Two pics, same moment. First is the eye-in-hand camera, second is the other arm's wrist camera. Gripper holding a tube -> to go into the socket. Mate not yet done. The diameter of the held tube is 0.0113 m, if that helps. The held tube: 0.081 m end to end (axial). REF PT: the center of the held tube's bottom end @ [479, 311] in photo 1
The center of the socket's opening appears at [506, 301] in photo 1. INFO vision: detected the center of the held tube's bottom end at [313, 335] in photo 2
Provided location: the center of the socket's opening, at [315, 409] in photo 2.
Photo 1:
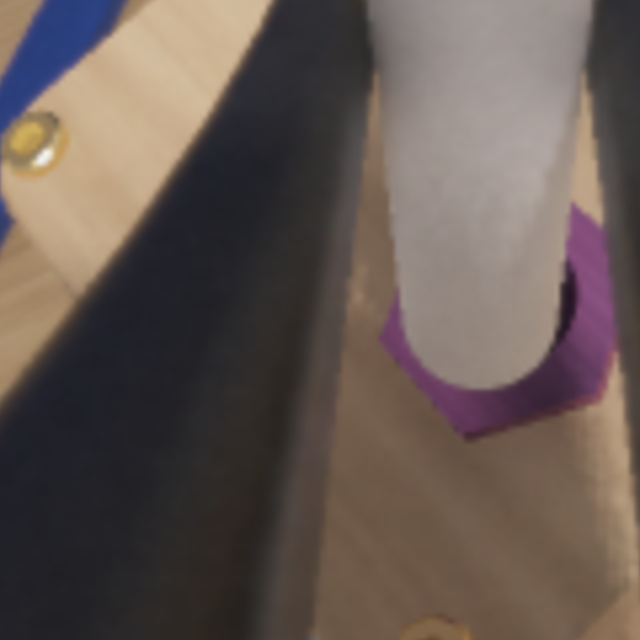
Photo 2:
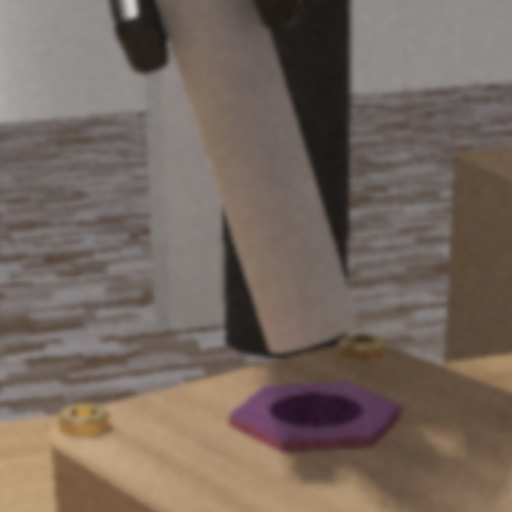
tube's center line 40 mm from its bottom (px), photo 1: [479, 59]
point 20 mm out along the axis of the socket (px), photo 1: [420, 182]
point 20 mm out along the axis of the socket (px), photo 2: [317, 249]
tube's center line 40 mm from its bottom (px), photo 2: [210, 7]
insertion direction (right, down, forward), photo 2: [0.03, 0.90, 0.44]
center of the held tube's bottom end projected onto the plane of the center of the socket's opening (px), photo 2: [313, 397]
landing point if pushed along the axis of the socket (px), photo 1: [512, 354]
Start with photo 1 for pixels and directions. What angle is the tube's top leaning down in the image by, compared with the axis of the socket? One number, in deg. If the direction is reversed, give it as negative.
5
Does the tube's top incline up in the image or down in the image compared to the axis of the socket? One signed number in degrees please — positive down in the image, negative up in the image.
5
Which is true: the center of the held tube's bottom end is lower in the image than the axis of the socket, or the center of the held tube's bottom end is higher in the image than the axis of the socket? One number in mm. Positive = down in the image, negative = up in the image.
4.4
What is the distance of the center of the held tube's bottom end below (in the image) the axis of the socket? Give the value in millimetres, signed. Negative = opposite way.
4.4
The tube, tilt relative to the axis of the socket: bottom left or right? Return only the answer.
left
